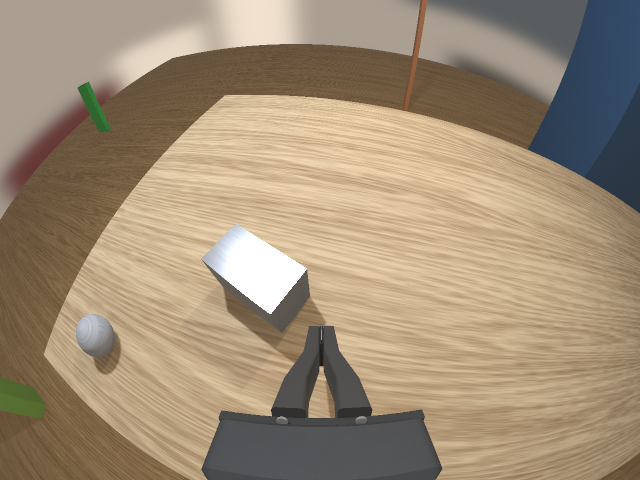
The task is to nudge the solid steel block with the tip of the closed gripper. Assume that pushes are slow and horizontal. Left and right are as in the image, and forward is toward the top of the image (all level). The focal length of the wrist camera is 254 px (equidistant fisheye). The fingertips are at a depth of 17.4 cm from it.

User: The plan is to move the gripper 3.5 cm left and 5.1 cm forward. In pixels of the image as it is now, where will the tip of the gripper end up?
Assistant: [278, 274]

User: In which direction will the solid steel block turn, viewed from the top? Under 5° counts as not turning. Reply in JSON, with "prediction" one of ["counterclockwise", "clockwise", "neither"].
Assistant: {"prediction": "counterclockwise"}

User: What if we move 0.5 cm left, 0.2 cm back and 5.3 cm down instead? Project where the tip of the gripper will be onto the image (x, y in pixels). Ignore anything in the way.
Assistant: [316, 350]

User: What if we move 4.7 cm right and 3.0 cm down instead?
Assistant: [377, 343]

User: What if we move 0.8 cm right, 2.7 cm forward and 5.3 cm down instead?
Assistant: [329, 321]

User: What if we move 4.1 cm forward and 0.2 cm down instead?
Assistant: [321, 287]

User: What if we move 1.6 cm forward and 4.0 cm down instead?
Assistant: [321, 328]

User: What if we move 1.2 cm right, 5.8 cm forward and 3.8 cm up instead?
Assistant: [337, 241]

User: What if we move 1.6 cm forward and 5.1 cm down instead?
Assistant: [321, 332]

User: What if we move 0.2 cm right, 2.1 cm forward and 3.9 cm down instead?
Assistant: [323, 323]
